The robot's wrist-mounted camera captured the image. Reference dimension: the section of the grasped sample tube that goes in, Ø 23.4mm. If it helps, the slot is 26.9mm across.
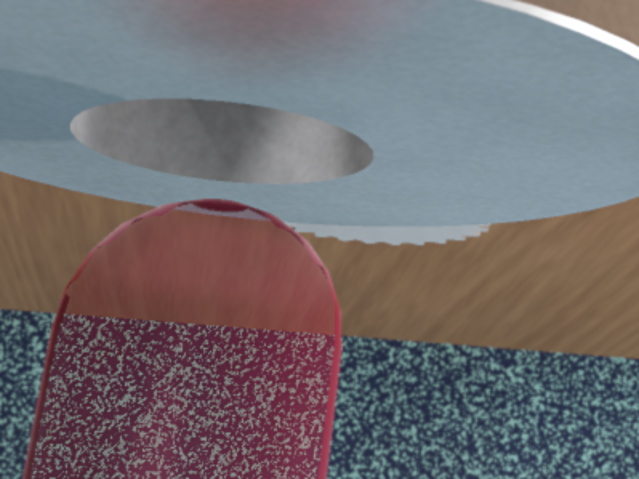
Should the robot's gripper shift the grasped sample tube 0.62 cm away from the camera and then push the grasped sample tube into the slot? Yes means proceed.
Yes. It's already straight, so go ahead.
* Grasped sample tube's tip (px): (220, 205)
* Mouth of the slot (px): (225, 144)
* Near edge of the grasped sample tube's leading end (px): (221, 199)
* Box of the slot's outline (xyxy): [71, 98, 373, 183]
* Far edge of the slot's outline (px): (219, 181)
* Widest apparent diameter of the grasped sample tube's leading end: 55 px
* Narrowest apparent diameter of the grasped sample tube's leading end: 13 px
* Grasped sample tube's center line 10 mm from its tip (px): (202, 322)
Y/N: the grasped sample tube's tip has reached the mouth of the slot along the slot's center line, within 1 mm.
No
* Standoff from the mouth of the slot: 0.71 cm
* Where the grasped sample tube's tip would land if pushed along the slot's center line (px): (232, 126)
